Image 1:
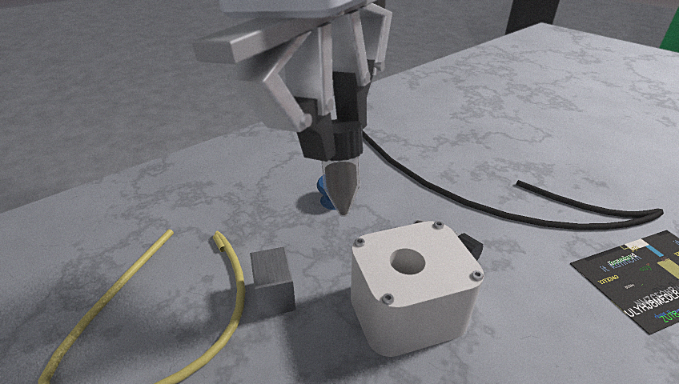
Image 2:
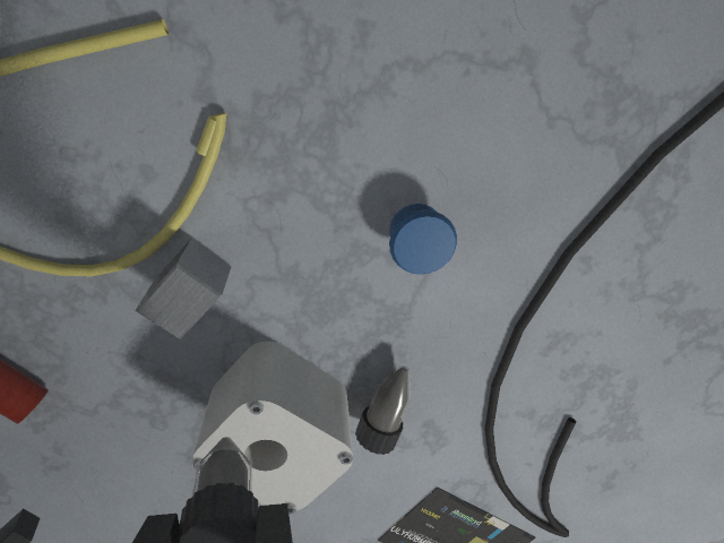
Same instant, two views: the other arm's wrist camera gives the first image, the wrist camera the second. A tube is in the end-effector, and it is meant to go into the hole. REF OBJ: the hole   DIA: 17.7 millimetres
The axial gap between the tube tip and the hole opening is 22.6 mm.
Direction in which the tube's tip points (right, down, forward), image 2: [-0.22, -0.29, 0.93]
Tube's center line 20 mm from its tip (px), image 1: [341, 176]
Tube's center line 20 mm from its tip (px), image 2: [223, 483]
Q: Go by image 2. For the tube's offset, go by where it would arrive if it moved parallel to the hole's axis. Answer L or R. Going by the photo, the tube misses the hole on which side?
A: L
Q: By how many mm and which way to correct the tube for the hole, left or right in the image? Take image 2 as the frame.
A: 15.1 mm right
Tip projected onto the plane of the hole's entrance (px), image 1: [343, 248]
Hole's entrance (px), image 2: [265, 455]
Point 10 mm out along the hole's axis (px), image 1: [409, 246]
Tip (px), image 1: [343, 214]
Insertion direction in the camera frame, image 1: [0.00, 0.80, 0.60]
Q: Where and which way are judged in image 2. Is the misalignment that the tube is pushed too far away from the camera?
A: No
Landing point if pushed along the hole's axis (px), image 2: [235, 396]
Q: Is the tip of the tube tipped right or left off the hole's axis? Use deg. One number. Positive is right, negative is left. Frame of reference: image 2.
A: -5
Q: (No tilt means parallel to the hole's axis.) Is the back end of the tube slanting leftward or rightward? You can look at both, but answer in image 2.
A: It slants rightward.
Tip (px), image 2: [226, 442]
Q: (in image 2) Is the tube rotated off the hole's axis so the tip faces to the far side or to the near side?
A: Far side
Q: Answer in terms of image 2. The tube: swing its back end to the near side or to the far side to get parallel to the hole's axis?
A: Far side
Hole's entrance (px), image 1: [407, 261]
